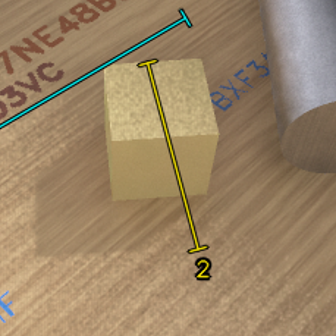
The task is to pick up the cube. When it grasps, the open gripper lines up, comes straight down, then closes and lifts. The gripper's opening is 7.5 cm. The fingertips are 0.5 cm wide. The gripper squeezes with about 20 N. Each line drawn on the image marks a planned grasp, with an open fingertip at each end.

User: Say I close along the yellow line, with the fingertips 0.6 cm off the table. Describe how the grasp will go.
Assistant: It's held firmly, and lifts cleanly.
